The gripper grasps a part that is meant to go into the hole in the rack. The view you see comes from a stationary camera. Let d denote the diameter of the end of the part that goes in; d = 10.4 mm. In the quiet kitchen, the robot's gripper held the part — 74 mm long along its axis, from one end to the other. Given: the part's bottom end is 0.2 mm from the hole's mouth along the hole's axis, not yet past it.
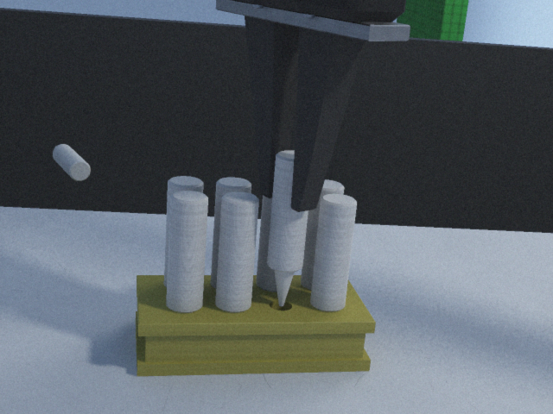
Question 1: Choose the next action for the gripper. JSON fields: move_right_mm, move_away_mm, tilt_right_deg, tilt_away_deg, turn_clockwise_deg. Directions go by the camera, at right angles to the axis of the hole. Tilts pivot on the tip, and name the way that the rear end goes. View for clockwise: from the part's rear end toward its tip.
{"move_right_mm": -0.2, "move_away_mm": 0.0, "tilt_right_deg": 0, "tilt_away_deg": 0, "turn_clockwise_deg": 0}
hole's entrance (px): [280, 305]
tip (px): [281, 305]
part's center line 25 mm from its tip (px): [285, 256]
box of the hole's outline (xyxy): [269, 300, 292, 310]
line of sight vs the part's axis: 65 degrees
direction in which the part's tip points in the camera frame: [-0.08, 0.95, 0.31]
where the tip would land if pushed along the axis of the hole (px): [281, 305]
